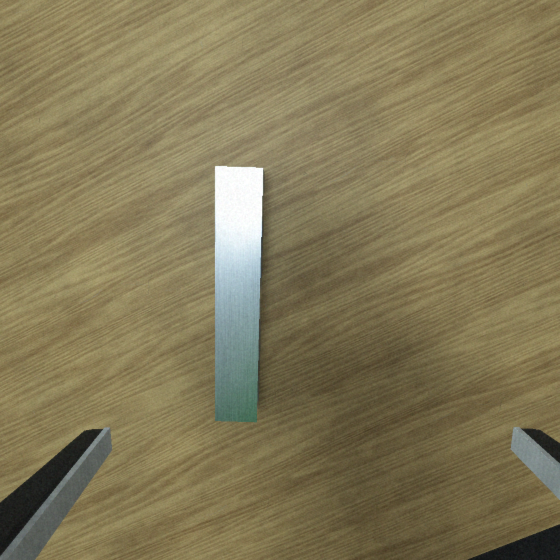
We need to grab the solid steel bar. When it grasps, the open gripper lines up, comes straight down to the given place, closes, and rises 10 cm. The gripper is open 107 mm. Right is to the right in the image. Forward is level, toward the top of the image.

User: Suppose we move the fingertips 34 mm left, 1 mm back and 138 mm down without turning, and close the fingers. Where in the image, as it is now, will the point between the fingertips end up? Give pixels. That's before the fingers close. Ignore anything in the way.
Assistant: (240, 307)

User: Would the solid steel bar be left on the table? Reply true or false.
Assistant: true

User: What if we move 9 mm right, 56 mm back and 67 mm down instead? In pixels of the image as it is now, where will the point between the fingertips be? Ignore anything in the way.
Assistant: (316, 457)

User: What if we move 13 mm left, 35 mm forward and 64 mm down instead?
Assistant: (269, 269)

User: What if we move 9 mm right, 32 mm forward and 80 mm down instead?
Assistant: (316, 271)

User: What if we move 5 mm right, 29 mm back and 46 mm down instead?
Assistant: (311, 433)

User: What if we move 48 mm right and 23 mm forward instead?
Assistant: (501, 356)

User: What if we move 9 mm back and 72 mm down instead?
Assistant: (297, 359)

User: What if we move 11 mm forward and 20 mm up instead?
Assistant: (320, 449)
